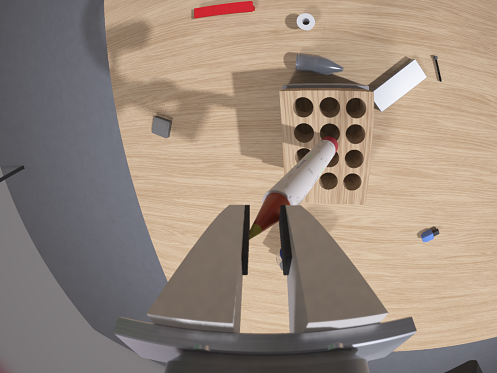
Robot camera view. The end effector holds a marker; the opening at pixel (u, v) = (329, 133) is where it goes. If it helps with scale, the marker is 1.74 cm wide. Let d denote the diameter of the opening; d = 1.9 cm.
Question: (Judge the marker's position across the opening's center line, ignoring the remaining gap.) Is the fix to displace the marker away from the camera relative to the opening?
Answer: No

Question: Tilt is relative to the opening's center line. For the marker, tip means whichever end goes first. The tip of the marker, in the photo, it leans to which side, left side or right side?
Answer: right

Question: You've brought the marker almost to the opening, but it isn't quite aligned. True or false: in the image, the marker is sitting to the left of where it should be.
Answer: True

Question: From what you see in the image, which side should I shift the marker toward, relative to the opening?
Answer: The right

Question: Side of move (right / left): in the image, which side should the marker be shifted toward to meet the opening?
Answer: Right
